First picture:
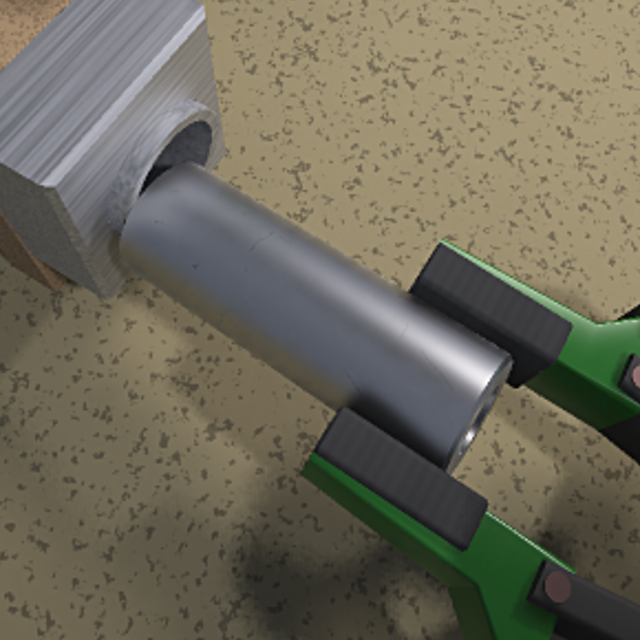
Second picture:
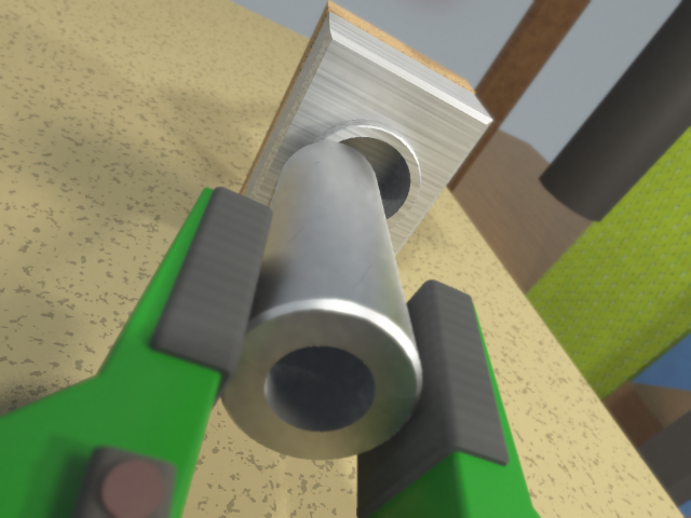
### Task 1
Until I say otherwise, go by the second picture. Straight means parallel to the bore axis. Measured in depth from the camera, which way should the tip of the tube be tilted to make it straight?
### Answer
Toward the camera
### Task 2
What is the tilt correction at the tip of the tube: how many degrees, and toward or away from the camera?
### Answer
9° toward the camera
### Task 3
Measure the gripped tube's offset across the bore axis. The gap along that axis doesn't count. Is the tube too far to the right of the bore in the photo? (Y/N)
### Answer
N
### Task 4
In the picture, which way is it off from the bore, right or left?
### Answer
left
